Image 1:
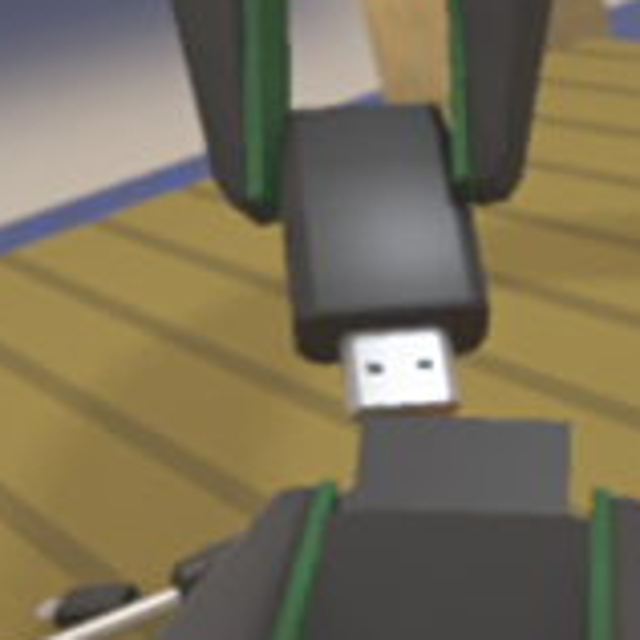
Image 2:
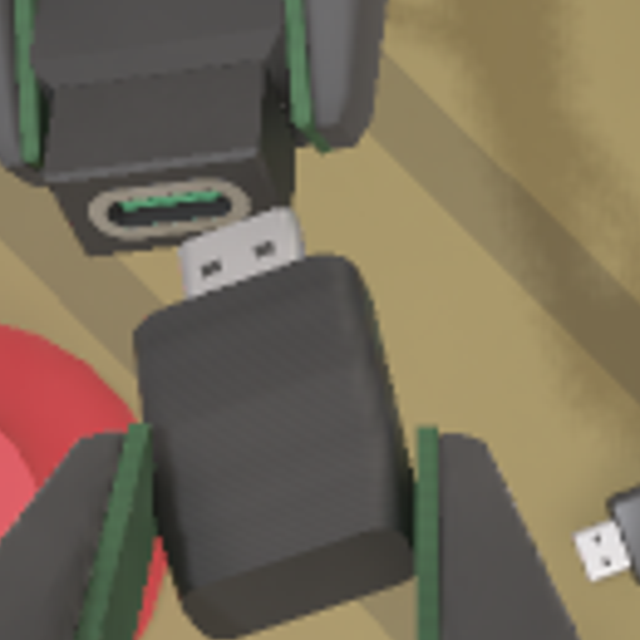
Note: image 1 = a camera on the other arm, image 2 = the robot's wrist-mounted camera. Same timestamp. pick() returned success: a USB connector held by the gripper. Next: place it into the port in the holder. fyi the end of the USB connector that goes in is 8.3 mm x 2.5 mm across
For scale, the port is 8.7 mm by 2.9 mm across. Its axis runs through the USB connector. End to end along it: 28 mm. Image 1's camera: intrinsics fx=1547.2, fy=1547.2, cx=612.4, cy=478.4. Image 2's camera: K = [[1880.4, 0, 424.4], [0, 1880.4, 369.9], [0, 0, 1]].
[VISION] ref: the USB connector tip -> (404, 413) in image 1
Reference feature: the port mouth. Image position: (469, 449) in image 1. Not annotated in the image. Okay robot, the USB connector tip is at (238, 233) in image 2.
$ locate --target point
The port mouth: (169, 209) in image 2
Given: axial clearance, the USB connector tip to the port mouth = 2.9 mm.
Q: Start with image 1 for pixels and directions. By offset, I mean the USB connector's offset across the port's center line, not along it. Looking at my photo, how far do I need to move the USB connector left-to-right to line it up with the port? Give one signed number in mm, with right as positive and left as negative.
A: +4.9 mm
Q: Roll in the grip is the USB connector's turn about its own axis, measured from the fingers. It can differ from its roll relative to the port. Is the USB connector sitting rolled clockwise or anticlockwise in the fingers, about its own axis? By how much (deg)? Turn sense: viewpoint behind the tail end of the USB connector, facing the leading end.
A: 17° anticlockwise
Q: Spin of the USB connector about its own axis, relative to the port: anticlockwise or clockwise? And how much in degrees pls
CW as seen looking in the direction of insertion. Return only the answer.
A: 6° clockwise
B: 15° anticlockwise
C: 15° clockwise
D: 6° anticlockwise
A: D
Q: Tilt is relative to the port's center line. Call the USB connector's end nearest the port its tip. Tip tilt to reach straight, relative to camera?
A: 2° toward the camera.
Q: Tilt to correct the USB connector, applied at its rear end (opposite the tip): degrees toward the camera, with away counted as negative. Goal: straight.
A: -2°
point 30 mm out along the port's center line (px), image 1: (492, 148)
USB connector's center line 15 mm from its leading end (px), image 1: (381, 252)
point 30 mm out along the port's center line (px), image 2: (129, 615)
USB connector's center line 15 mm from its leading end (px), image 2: (269, 412)
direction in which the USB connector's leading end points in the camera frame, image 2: [-0.19, -0.76, 0.62]
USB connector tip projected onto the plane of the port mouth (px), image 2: (240, 199)
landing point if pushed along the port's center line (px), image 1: (401, 446)
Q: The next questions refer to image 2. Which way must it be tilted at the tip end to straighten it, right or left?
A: right
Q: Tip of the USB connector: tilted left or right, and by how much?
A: Left by 10°
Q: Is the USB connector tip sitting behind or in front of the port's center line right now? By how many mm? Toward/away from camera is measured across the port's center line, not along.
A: 1.7 mm in front
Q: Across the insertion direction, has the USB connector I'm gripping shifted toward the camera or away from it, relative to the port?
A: It has shifted toward the camera.
